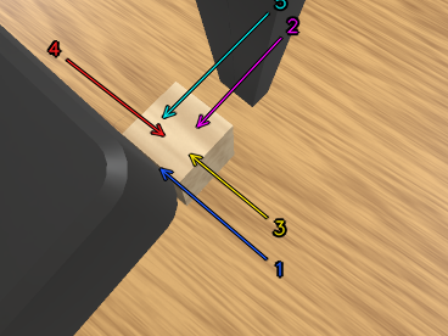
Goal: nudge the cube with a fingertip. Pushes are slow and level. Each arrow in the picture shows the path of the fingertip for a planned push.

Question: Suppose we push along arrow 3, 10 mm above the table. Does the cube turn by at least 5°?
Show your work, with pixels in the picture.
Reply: The push goes from [266, 217] to [190, 155].
In the picture, it goes mostly left.
The center of mass is at [181, 144]. Projected to the push's height, it's at [182, 148].
The push's line passes through the center of mass.
Pushing left, through the center of mass, slides it with almost no turn.
Answer: No.
